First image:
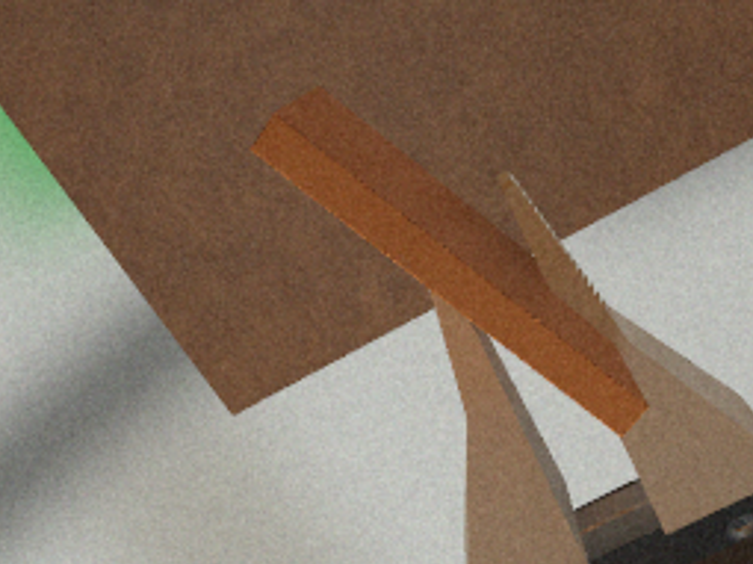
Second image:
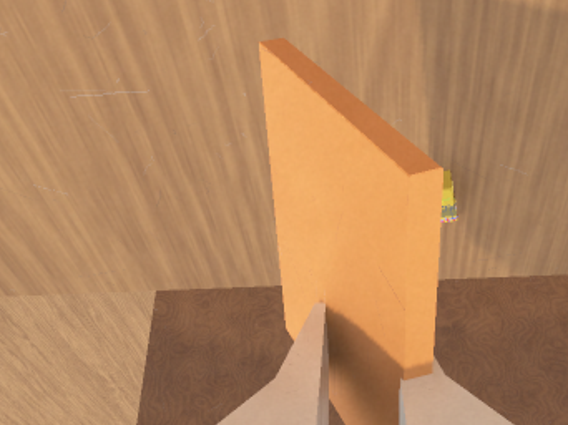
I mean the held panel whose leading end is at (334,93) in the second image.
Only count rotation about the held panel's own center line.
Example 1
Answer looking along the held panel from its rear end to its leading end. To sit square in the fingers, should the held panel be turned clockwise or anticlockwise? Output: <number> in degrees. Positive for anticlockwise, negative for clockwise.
24

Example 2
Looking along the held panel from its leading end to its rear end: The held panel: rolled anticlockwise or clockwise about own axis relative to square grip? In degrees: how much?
Anticlockwise, 24°

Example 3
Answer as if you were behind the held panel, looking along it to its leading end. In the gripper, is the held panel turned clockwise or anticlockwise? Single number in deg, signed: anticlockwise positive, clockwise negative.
-24

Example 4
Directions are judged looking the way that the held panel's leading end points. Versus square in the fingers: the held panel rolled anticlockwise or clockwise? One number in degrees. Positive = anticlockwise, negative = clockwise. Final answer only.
-24
